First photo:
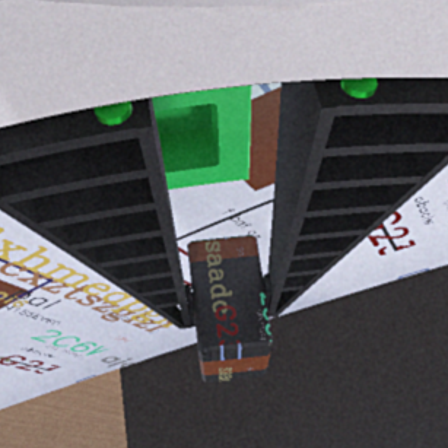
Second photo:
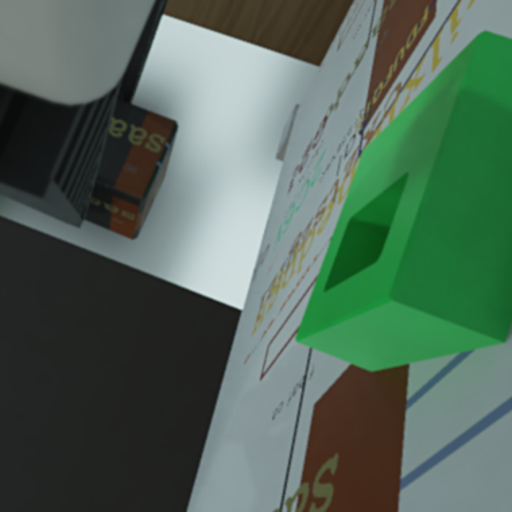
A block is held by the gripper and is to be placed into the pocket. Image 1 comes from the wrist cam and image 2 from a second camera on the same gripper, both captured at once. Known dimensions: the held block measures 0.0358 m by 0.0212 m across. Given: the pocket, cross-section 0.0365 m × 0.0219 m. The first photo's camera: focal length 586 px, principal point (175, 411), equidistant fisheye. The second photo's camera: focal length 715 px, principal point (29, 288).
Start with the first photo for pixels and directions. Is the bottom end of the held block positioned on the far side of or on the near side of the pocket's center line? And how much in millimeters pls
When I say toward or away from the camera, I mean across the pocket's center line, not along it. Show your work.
The first photo: leading end at (222, 262), pocket at (188, 140)
The second photo: leading end at (156, 186), pocket at (362, 237)
Let g be the gap along the axis, d the offset away from the first photo's camera, and s the offset to the right in the first photo
s ≈ 4.3 mm
In the first photo it looks 41.0 mm out along the axis: 0.77 g + 0.63 d - 0.01 s = 41.0
In the second photo it looks 48.6 mm out along the axis: 0.97 g + 0.21 d - 0.1 s = 48.6
Solving: g = 49.6 mm, d = 4.6 mm
Answer: 4.6 mm to the far side

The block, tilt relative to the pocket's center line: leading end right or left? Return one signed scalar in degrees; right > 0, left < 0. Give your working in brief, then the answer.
Leading end at (222, 262)
30 mm back along its center line: (233, 349)
If it were straight, that would be at (236, 348)
The difference has a component of 3.3 px left
At about 3.24 px/mm, that's 3.3 / 3.24 = 1.0 mm
Its rear end leans asin(1.0 / 30) = 2° that way, so its leading end points right
Answer: 2

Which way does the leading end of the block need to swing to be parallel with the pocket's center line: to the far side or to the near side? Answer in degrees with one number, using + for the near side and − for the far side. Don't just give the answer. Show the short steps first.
If it were straight, the block would be seen about 63° from end-on
It's seen about 64° from end-on
Its rear end leans 64 - 63 = 1° to the far side, so its leading end points to the near side
Answer: -1

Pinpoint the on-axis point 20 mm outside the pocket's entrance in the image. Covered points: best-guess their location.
(195, 184)

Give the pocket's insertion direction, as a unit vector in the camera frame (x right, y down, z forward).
[-0.12, -0.97, 0.23]

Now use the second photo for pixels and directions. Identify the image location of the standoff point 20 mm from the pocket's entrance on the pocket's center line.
(280, 207)

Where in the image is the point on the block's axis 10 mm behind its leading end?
(119, 171)

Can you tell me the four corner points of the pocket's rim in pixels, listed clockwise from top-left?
(349, 218), (411, 168), (379, 260), (322, 293)

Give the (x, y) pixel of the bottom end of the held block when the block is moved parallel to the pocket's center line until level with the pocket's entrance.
(350, 258)

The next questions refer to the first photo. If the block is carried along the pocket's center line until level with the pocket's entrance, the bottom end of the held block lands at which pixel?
(201, 145)
